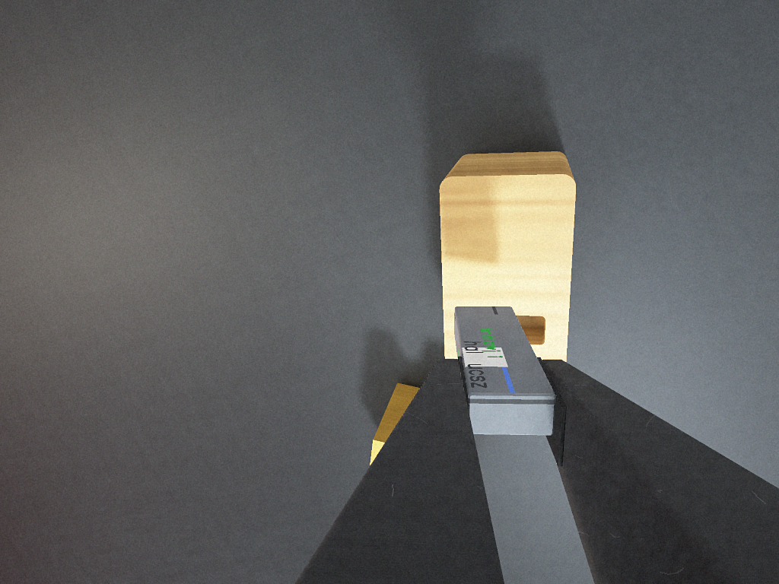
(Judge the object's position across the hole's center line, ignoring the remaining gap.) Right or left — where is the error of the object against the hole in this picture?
Left
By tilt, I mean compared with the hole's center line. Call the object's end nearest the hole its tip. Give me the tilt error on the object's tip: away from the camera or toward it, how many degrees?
Away from the camera, 7°
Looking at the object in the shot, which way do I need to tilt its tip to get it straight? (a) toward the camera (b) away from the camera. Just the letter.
a
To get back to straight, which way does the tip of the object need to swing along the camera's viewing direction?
Toward the camera
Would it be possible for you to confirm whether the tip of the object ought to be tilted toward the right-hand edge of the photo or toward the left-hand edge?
It ought to be tilted toward the right-hand edge.
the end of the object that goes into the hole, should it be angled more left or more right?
right
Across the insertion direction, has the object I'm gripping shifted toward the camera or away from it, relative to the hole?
It has shifted toward the camera.
